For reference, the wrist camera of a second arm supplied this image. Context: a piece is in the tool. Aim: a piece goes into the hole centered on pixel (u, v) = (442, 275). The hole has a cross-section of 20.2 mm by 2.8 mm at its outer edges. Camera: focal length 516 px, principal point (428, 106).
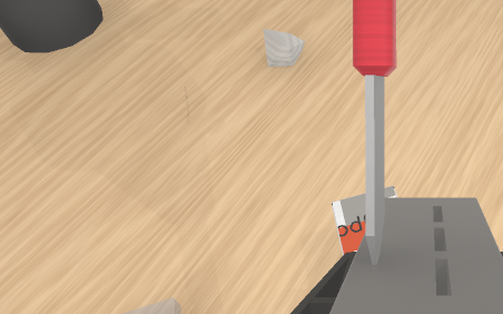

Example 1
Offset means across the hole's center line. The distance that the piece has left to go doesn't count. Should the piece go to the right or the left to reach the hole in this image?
The right
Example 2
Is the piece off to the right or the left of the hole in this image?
The left
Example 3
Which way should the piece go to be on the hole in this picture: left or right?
right
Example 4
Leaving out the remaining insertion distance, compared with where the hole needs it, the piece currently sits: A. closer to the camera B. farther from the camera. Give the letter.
B
